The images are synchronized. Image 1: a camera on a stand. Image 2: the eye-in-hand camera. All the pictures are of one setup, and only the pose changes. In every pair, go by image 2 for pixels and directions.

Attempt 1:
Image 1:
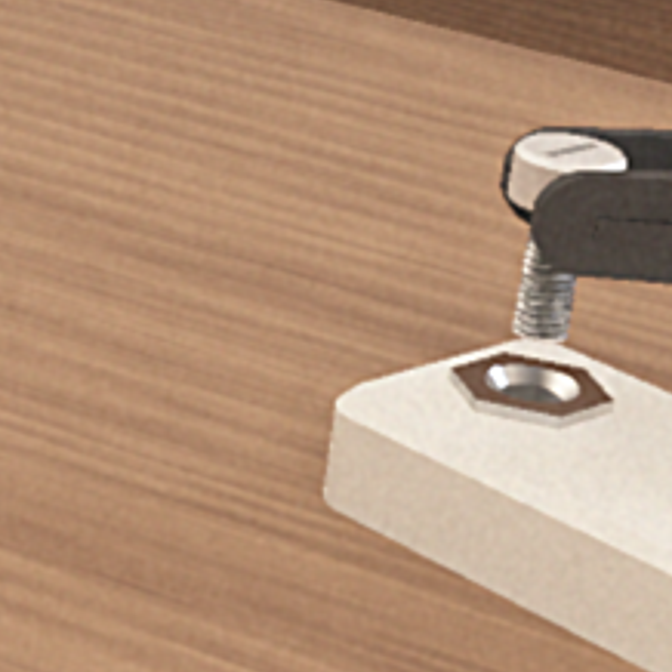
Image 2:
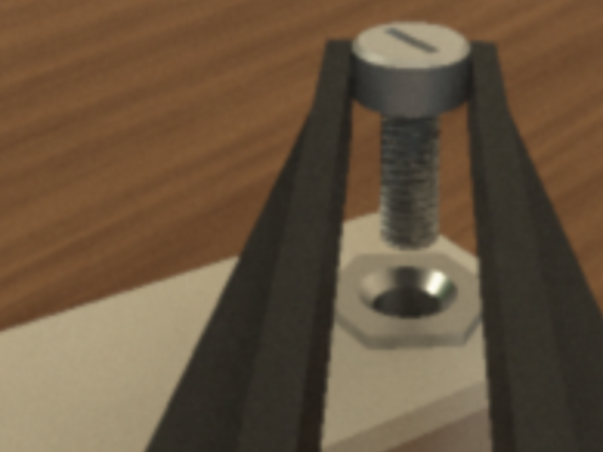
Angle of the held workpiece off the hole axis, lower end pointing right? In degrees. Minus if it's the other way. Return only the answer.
0

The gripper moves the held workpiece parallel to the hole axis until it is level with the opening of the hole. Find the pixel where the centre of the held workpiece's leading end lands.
(408, 291)

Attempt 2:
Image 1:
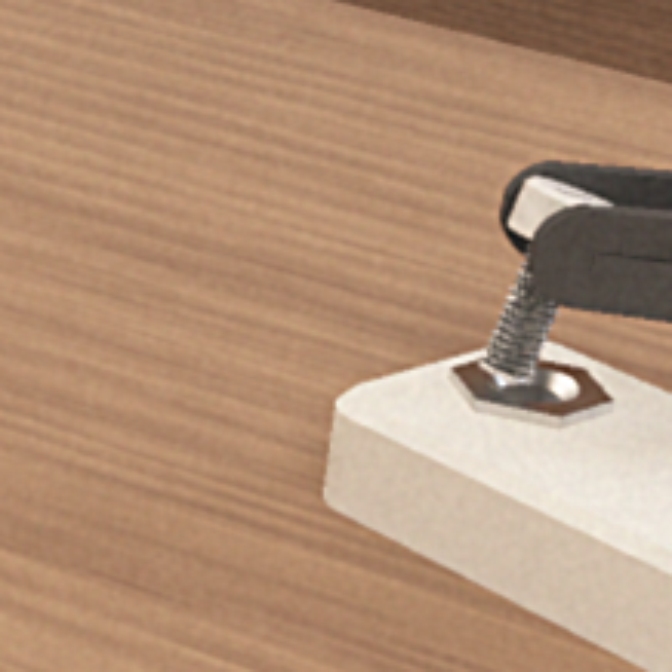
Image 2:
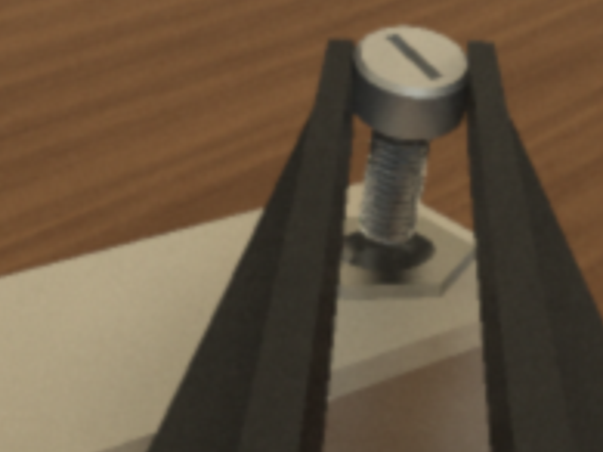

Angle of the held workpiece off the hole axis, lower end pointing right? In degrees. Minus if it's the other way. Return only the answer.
-7

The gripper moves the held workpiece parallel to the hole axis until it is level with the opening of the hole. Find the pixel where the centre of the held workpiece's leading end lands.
(386, 235)

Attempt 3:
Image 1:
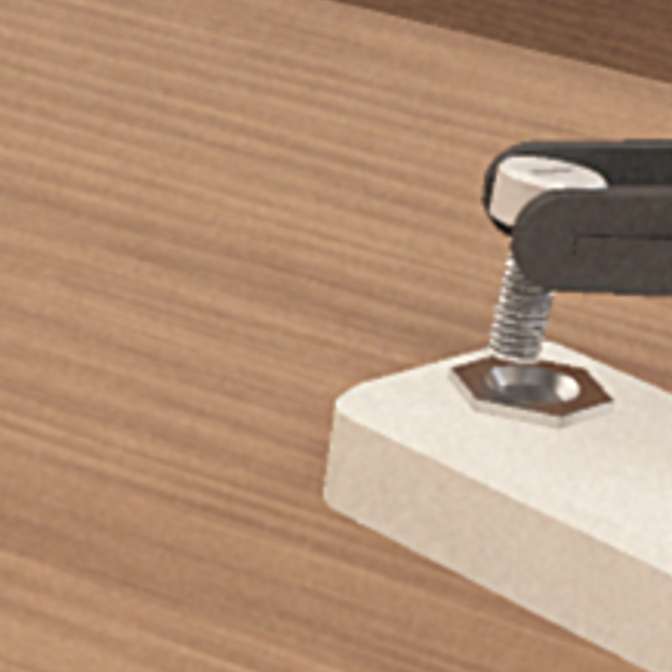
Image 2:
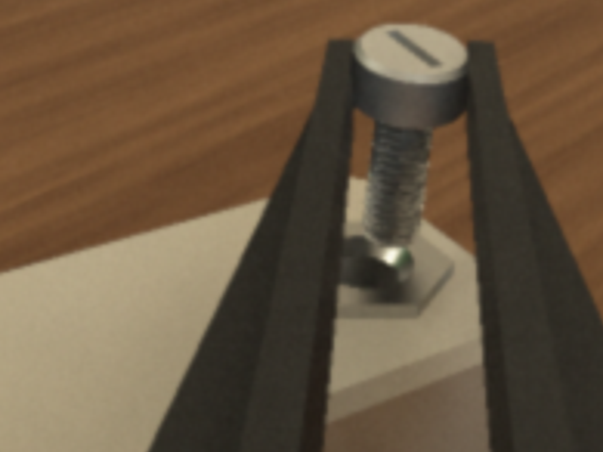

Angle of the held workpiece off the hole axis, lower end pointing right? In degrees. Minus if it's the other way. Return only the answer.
-4

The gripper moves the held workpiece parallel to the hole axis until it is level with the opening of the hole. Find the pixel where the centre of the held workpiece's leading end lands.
(389, 252)
